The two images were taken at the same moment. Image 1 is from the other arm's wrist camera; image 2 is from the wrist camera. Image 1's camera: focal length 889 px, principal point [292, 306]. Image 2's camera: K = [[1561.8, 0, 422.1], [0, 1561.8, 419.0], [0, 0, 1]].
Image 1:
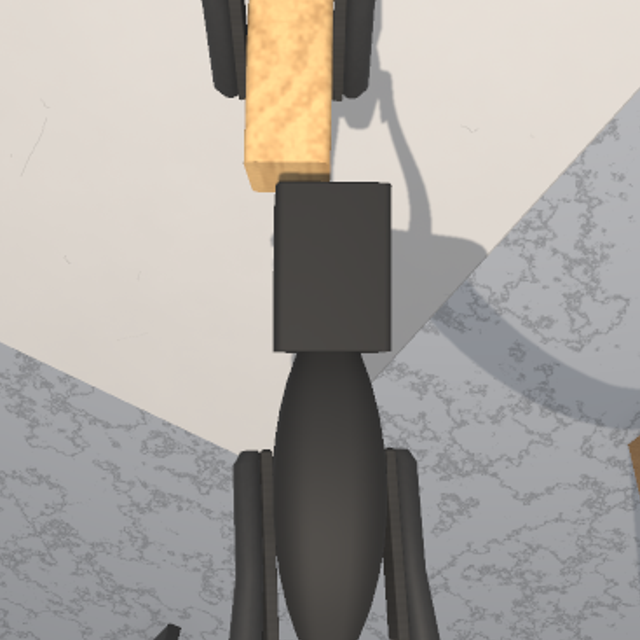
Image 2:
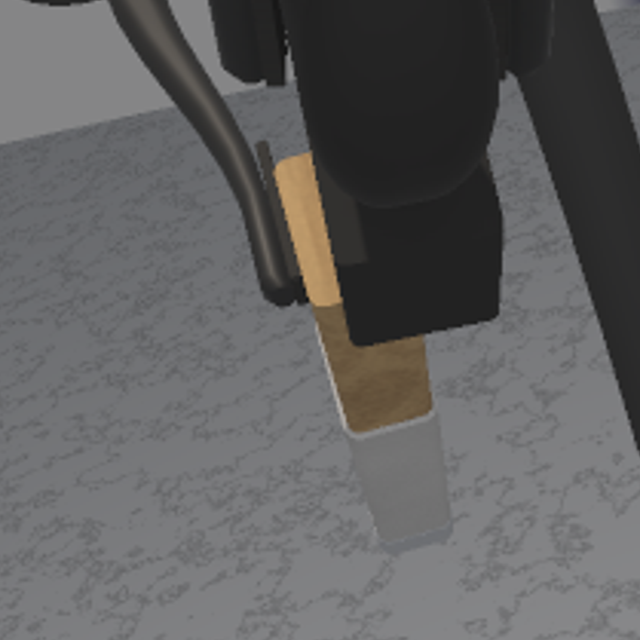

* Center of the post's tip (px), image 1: [289, 178]
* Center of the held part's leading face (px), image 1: [328, 196]
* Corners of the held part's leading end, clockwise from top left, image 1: [275, 180], [393, 182], [372, 210], [273, 209]
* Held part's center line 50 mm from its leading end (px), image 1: [326, 520]
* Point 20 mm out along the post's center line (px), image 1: [286, 309]
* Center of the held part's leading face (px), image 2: [405, 237]
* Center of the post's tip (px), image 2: [343, 220]
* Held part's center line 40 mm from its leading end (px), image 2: [388, 59]
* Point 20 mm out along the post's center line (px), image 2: [325, 136]
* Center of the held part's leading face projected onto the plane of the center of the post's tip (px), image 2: [406, 244]
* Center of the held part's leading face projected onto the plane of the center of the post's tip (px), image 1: [328, 186]
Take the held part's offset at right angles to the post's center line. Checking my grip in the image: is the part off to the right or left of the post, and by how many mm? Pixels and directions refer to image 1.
Right, 6.2 mm
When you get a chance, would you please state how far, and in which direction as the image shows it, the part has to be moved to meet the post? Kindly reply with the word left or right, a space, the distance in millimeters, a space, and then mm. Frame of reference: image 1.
left 6.2 mm
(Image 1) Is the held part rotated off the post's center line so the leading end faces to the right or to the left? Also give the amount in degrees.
Left, 1°
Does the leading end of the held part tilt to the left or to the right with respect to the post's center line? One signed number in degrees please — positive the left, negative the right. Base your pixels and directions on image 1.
1
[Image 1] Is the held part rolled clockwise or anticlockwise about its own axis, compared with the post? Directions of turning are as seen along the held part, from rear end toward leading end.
Clockwise
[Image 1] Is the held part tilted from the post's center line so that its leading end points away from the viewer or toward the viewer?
Toward
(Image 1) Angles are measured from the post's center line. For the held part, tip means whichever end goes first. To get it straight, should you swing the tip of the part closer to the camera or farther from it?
farther
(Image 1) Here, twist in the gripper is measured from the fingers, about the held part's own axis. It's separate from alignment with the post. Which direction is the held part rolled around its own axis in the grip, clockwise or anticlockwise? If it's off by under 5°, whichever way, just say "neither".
Anticlockwise
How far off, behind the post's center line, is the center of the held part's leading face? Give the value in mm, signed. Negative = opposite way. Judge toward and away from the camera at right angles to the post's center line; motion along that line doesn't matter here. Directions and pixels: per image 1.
4.7
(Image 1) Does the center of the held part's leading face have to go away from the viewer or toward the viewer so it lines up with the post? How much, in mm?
Toward, 4.7 mm
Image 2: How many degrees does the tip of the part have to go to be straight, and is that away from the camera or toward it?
2°, toward the camera
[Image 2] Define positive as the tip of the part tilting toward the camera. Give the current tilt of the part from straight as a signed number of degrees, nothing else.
-2
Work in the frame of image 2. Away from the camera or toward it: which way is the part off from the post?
toward
